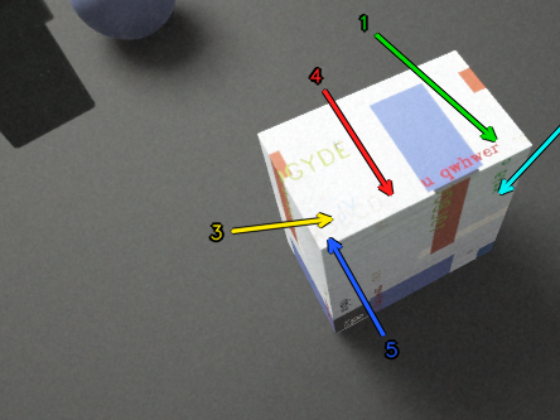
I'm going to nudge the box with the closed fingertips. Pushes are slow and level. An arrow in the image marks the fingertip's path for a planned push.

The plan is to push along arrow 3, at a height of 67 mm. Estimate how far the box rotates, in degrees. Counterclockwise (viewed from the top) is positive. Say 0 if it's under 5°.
14
